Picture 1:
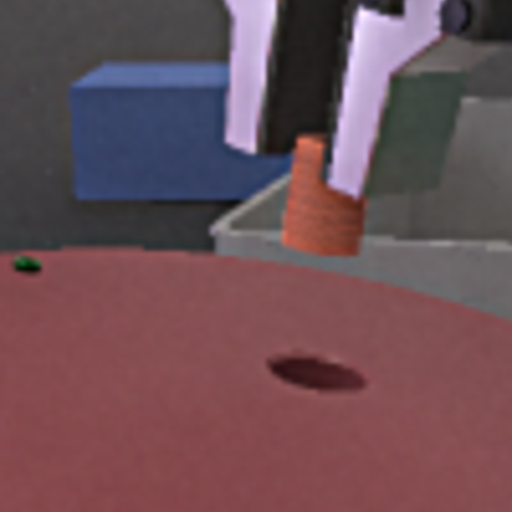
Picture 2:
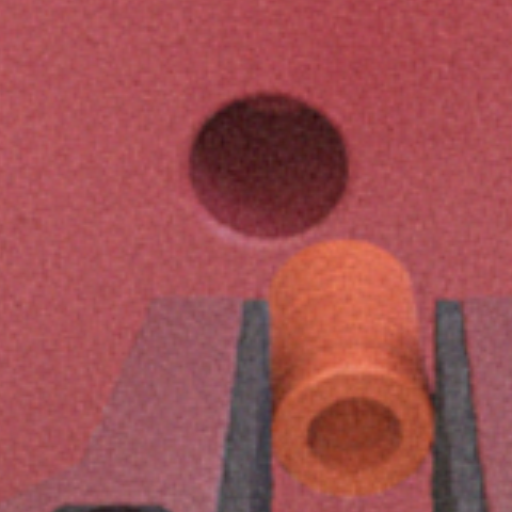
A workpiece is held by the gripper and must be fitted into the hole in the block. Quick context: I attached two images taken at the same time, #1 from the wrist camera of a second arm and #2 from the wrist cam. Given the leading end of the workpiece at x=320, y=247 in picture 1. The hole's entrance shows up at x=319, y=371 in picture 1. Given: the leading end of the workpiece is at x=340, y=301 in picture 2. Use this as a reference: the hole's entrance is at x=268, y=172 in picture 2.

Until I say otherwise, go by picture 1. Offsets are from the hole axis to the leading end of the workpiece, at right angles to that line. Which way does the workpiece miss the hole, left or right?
left

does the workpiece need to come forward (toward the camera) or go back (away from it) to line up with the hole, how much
forward, 6.3 mm

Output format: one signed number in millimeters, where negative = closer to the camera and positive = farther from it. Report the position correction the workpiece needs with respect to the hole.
-6.3
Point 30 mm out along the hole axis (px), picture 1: x=352, y=171
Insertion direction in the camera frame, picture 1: [-0.15, 0.95, 0.27]
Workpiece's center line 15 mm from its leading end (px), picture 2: x=353, y=430
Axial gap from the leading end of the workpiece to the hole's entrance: 16.5 mm
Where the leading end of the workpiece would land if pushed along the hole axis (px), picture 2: x=341, y=201
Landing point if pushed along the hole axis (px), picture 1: x=302, y=353

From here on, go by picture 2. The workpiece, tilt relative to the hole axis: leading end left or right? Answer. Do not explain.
Left

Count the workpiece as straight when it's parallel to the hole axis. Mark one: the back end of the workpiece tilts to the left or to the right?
right

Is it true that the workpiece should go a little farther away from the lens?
No

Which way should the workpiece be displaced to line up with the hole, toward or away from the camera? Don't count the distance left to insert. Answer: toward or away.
toward
